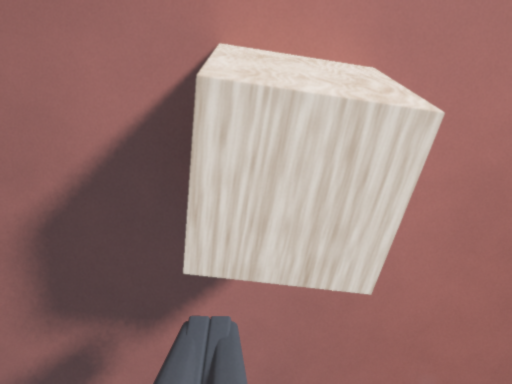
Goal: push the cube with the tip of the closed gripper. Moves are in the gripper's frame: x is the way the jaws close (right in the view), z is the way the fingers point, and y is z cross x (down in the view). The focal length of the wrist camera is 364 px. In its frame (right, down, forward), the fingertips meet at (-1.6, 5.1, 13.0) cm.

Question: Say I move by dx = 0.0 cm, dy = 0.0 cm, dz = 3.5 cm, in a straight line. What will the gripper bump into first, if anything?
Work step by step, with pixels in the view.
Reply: Path of the gripper's tip: (211, 334) to (219, 269)
Height above the table: 4.2 cm to 0.7 cm
Nothing is in the way.
Answer: Nothing

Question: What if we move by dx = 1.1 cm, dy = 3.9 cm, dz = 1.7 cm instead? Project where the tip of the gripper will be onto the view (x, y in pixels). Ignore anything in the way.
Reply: (244, 363)

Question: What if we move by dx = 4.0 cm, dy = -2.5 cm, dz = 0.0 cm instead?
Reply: (331, 282)

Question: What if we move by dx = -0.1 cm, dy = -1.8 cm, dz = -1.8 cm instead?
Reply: (198, 342)

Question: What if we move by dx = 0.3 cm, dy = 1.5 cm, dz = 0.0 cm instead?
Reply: (221, 361)

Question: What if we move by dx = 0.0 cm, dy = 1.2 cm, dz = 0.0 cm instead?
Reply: (212, 356)

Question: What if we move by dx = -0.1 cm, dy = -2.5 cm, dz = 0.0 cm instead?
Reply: (205, 281)
